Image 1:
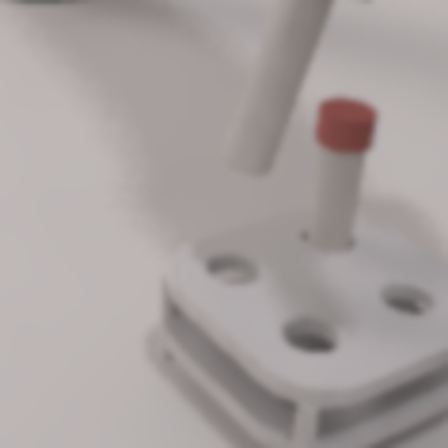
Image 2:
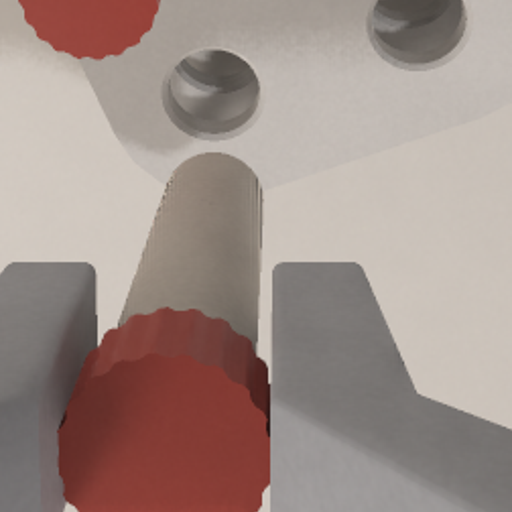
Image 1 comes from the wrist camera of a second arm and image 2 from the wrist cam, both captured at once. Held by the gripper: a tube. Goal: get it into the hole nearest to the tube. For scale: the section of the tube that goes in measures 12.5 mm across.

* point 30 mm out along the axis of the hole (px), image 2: (202, 193)
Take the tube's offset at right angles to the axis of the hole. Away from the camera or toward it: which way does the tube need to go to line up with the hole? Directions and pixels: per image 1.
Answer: away
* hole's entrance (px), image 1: (234, 268)
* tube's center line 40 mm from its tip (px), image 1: (300, 12)
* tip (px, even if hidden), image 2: (214, 198)
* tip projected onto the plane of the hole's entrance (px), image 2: (223, 95)
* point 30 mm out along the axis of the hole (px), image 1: (244, 165)
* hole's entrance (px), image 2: (213, 94)
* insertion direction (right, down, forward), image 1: [-0.05, 0.80, 0.60]
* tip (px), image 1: (245, 164)
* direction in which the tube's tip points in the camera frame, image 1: [-0.29, 0.80, 0.53]
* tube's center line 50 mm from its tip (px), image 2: (185, 349)
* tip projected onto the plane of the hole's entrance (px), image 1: (235, 271)
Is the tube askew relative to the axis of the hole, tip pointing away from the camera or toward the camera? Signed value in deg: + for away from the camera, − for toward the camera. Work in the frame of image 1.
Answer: -4.5
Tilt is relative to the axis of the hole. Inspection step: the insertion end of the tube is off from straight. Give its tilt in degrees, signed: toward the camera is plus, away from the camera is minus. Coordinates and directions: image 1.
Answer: 4.5°
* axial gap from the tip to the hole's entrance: 30.9 mm
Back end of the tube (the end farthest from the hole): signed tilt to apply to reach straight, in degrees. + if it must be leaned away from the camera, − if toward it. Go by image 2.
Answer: 14.2°
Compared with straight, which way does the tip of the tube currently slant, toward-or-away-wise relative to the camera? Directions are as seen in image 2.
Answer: Away from the camera
